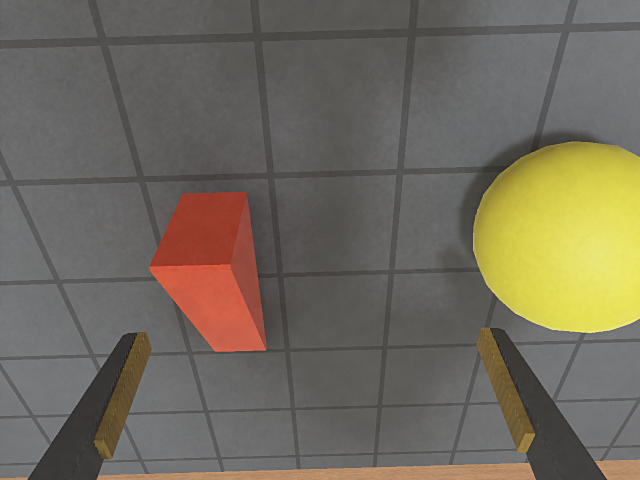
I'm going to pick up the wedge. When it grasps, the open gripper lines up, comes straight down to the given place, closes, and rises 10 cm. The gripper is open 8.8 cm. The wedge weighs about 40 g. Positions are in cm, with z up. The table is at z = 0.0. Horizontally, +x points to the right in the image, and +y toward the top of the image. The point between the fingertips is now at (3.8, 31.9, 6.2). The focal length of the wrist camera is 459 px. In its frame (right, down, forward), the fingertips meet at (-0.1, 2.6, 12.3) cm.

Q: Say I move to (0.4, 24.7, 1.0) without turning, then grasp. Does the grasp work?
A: No

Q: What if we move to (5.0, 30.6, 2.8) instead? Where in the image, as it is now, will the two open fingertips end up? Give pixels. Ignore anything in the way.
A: (219, 289) and (474, 286)

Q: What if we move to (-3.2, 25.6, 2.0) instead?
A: (40, 370) and (251, 367)

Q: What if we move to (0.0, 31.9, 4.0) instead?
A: (41, 287) and (331, 284)
